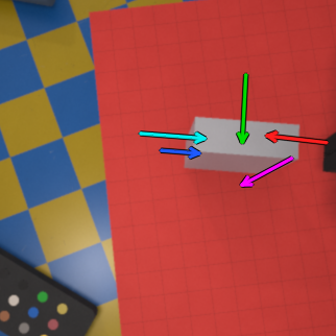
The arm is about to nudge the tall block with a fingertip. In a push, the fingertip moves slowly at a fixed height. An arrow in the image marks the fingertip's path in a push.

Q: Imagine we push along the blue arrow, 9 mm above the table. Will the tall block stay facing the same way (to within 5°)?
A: Yes.
